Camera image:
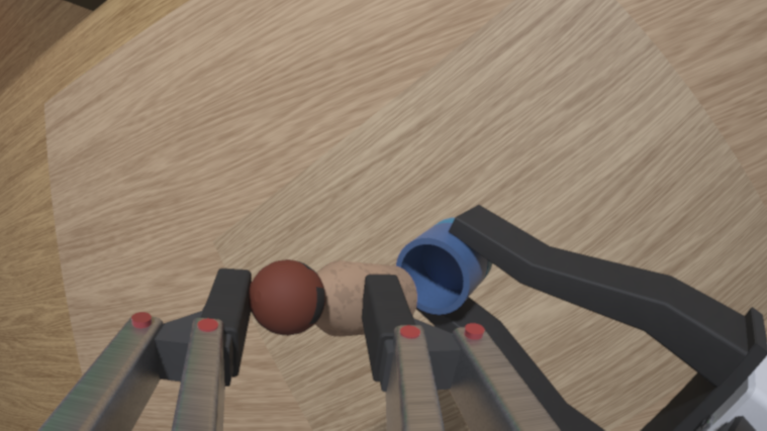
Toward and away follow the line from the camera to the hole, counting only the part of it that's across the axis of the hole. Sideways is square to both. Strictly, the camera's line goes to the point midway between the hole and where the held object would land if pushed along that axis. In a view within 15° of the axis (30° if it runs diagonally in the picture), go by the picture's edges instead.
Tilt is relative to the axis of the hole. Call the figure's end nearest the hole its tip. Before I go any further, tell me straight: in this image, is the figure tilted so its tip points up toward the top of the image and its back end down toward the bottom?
No
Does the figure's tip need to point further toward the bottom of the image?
No
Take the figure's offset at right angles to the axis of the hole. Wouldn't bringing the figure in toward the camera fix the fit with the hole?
Yes
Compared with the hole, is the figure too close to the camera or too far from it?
Too far
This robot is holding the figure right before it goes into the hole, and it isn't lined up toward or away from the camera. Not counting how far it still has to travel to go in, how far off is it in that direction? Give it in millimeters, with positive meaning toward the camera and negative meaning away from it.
-14 mm
